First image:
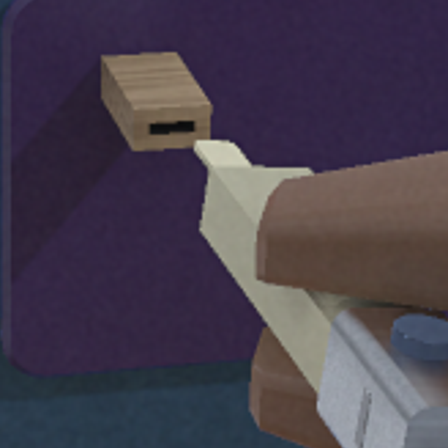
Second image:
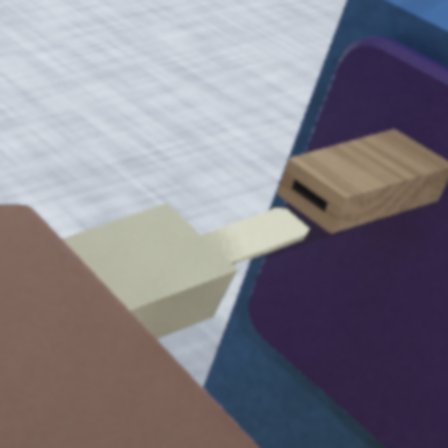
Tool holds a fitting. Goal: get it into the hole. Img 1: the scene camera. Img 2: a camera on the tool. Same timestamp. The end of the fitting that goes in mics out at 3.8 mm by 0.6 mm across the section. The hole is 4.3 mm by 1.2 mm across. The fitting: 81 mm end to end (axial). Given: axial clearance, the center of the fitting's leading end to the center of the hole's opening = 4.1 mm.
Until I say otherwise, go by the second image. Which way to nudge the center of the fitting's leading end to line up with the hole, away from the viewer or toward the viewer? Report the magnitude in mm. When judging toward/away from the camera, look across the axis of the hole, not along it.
1.8 mm away
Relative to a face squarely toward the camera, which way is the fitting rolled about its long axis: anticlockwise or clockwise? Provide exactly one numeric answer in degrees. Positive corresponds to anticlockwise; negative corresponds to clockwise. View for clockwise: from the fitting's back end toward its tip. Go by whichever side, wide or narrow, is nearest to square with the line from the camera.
33
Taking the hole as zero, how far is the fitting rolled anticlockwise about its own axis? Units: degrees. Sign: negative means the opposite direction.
-7
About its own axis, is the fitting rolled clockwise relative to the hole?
yes
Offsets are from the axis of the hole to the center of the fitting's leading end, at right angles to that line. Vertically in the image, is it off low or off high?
Low
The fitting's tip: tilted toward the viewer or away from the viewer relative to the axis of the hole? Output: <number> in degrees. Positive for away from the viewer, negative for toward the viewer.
1
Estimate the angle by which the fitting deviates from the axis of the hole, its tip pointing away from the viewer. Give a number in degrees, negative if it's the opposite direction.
1
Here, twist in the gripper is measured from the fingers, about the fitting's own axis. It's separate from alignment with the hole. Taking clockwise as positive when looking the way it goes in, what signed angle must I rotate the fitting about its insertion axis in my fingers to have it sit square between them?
-7°
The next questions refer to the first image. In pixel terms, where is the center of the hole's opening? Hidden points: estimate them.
[172, 127]
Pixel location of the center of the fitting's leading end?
[211, 143]
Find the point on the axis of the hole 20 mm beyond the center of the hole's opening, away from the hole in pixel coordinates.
[227, 214]
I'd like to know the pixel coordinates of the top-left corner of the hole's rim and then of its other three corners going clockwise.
[149, 123], [195, 120], [195, 132], [148, 135]
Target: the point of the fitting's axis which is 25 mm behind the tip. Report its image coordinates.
[300, 258]
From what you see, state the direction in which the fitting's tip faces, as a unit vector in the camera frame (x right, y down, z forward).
[-0.28, -0.41, 0.87]
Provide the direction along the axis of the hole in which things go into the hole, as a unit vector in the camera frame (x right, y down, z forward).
[-0.24, -0.40, 0.89]
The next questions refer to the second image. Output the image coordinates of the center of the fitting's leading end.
[296, 220]
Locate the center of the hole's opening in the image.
[309, 195]
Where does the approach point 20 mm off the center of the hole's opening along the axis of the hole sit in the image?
[136, 245]
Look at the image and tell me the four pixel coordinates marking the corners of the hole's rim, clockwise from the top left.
[294, 178], [328, 202], [324, 212], [290, 188]
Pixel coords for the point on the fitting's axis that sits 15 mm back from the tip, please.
[169, 267]
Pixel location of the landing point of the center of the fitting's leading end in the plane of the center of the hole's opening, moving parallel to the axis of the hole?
[330, 210]
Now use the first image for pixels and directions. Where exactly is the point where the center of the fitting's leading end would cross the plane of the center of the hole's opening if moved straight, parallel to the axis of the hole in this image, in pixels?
[200, 126]
